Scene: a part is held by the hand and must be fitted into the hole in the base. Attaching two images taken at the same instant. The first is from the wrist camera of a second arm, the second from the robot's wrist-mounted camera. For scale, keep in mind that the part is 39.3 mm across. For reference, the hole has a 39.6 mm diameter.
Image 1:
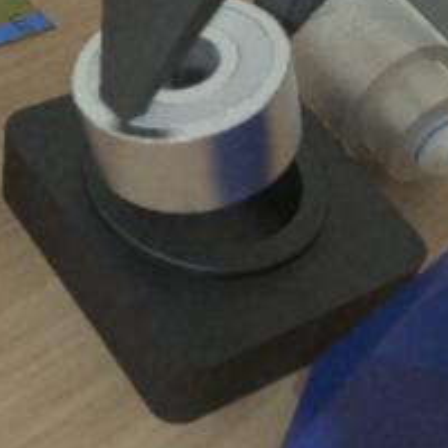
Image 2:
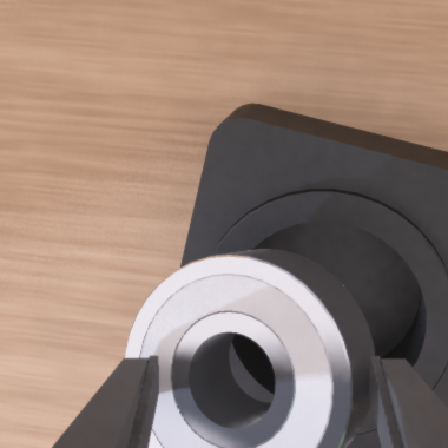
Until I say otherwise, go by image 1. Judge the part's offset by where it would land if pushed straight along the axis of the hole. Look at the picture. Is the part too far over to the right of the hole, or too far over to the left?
left

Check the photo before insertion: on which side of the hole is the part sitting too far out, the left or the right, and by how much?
The left, 4 mm

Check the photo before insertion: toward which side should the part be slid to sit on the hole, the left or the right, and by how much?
The right, 4 mm

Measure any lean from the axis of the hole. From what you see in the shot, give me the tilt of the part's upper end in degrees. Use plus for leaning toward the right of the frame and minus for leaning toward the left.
-19°

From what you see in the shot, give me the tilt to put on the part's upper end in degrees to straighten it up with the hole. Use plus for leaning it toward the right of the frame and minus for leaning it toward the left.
19°

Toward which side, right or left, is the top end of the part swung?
left

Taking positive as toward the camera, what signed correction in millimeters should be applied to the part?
-9 mm

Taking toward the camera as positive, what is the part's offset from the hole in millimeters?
9 mm
